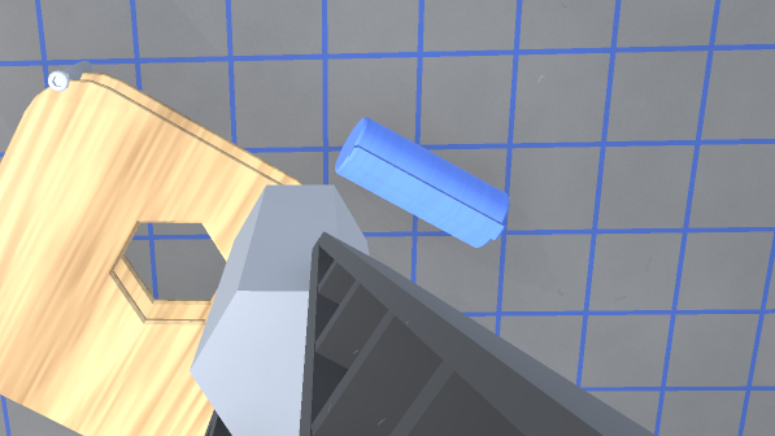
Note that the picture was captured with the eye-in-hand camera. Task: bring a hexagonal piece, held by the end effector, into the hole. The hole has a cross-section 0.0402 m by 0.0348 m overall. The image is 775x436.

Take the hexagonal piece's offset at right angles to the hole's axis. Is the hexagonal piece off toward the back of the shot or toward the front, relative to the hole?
Toward the front
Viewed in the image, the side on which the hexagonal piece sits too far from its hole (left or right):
Right
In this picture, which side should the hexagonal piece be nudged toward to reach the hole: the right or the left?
It should be nudged toward the left.
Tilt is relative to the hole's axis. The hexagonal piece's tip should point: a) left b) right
a
